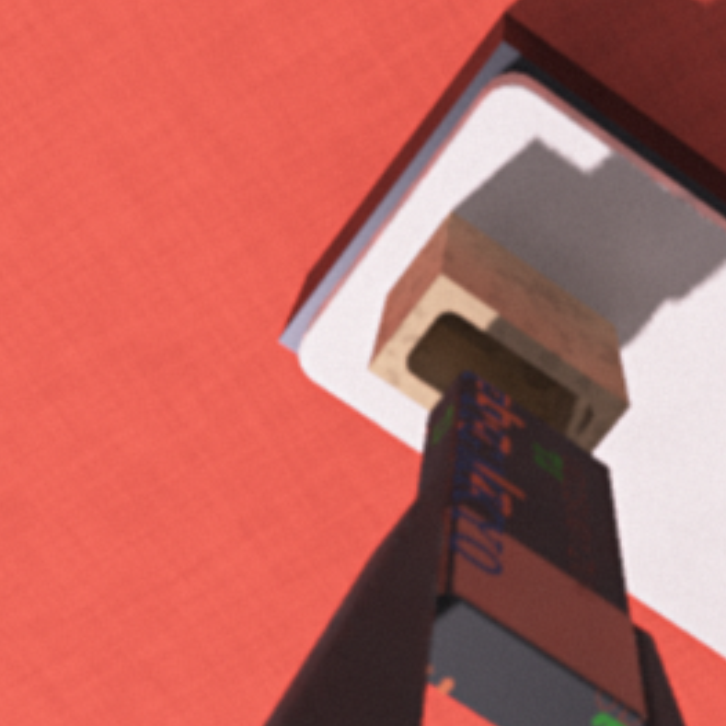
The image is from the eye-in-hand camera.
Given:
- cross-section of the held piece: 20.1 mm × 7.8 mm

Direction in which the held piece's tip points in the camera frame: [0.00, -0.22, 0.98]
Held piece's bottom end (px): (519, 444)
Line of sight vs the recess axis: 25 degrees
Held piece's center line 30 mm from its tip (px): (520, 615)
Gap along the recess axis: 7.3 mm
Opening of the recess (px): (499, 388)
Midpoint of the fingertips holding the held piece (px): (513, 586)
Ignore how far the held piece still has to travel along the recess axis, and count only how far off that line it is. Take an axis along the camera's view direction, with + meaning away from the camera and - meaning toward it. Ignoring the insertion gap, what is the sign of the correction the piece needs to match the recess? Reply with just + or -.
-
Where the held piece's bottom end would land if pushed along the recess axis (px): (518, 413)
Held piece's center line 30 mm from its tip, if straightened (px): (521, 613)
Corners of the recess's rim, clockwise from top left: (445, 304), (600, 410), (551, 470), (398, 365)
